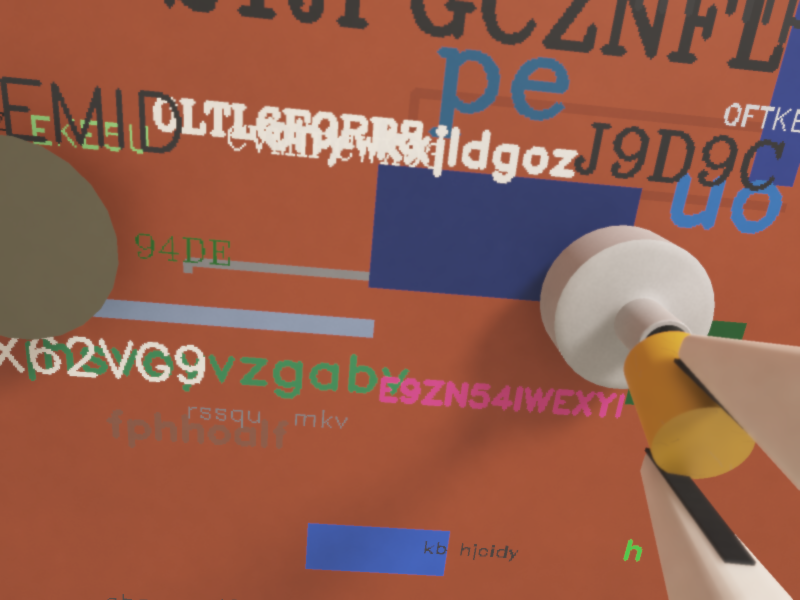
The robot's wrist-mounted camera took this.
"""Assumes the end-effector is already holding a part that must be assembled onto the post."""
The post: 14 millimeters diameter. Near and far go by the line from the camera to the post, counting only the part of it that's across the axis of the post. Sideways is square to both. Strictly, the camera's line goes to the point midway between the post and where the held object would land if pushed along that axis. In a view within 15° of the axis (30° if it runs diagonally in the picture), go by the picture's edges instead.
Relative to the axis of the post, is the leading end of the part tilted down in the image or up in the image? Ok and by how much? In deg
13° up
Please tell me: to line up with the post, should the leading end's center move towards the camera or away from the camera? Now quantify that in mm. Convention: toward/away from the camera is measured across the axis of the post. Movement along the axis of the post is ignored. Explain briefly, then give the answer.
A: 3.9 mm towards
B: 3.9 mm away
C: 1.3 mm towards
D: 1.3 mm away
Leading end at [666, 364], post at [665, 346]
Gap along the axis ≈ 11.3 mm
Pushed straight on, it lands at [646, 344]
Its miss has a component of 14.1 px towards the camera
Scale that way ≈ 3.59 px/mm
Offset = 14.1 / 3.59 = 3.9 mm
Answer: B
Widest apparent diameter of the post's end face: 59 px
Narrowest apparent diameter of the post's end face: 49 px
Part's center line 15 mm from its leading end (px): [686, 409]
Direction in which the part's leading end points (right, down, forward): [0.09, -0.53, 0.85]
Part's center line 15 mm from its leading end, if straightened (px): [698, 396]
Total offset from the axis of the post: 4.8 mm
